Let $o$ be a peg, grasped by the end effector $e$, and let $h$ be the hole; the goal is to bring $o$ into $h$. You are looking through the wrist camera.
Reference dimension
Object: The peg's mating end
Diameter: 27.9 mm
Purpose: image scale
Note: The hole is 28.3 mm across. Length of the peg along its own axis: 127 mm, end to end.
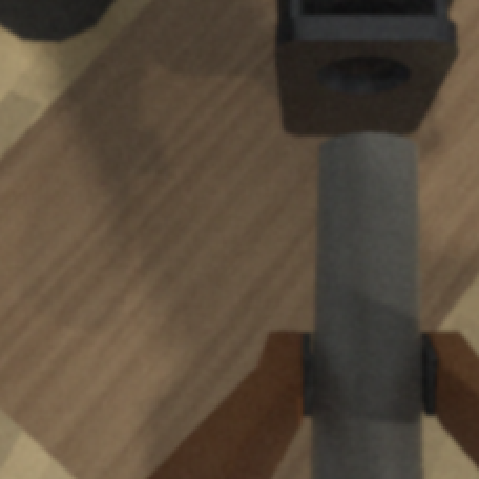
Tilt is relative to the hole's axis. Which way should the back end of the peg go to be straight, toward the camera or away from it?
Away from the camera, by 1.9°.
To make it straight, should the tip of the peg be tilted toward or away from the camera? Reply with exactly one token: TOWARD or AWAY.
TOWARD
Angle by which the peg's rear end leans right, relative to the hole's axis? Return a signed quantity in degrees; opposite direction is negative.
-1.2
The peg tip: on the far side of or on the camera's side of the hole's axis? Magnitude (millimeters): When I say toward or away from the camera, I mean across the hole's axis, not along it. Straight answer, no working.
7.1 mm to the camera's side
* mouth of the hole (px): [363, 76]
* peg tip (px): [368, 149]
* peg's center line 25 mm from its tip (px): [367, 237]
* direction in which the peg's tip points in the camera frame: [0.03, -0.97, 0.26]
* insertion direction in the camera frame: [0.01, -0.97, 0.23]
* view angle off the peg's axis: 71.4°
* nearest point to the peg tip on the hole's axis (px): [364, 157]
